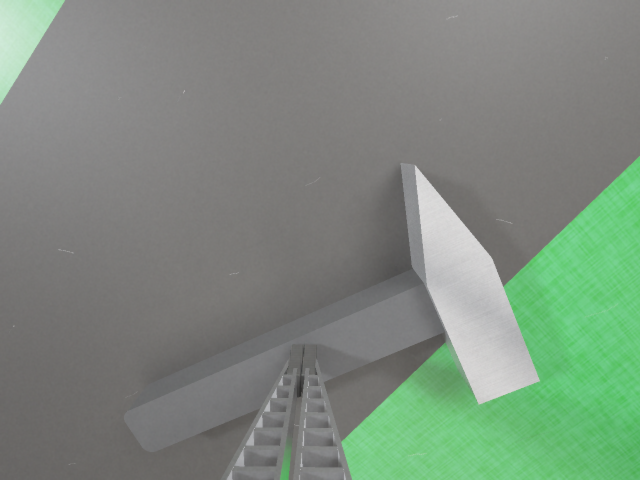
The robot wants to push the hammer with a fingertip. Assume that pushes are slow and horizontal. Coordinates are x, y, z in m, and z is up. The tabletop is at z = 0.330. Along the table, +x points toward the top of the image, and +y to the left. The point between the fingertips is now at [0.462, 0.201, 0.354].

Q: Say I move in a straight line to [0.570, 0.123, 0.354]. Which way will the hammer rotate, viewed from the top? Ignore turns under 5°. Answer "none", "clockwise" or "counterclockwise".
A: clockwise

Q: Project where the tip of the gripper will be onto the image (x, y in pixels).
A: [496, 111]

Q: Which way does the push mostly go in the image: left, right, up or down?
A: up

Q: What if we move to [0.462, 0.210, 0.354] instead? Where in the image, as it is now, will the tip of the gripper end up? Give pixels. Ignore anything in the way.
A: [284, 354]
